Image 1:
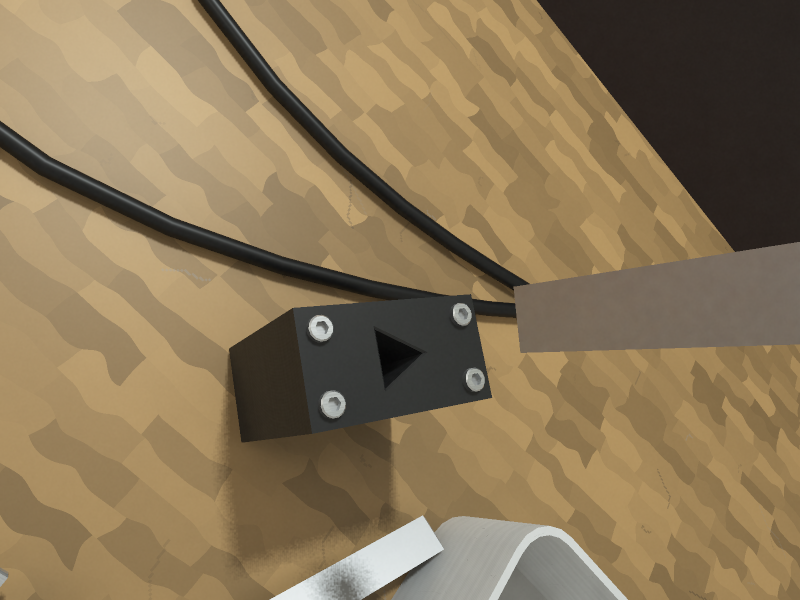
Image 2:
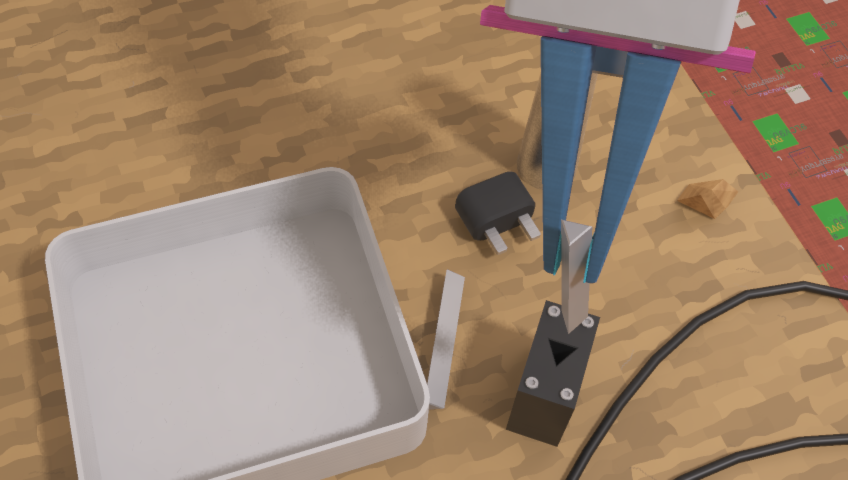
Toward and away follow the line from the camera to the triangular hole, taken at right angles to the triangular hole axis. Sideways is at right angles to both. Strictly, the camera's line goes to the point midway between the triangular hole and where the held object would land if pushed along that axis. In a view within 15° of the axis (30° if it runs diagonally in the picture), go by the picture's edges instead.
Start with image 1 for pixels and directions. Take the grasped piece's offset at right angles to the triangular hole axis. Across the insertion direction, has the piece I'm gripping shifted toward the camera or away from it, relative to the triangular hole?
It has shifted away from the camera.
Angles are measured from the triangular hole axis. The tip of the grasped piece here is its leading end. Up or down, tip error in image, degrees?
Up 8.7°
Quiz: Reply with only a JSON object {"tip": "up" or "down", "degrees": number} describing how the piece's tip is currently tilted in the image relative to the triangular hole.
{"tip": "up", "degrees": 8.7}
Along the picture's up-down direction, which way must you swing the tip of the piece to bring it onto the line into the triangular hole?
Downward
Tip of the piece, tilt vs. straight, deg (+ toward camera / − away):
1.8°
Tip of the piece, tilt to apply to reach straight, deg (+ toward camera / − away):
-1.8°
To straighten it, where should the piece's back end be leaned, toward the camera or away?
It should be leaned toward the camera.
